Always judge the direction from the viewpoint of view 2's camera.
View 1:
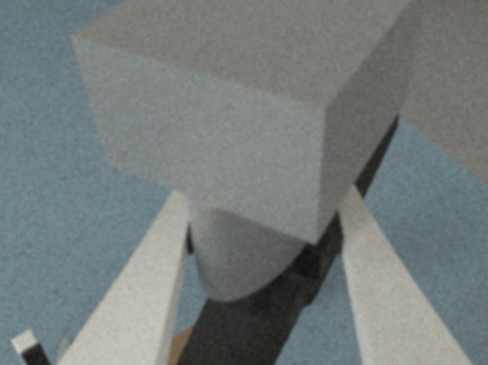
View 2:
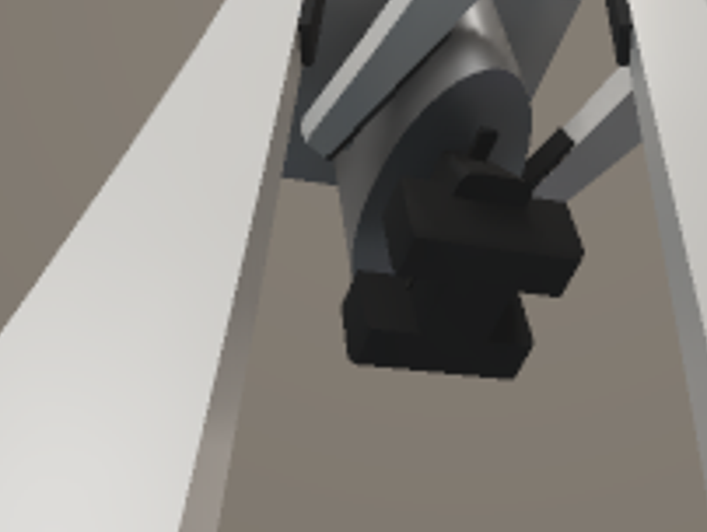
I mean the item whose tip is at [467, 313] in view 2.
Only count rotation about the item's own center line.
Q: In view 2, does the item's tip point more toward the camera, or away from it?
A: Toward

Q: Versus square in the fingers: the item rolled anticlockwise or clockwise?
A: Anticlockwise
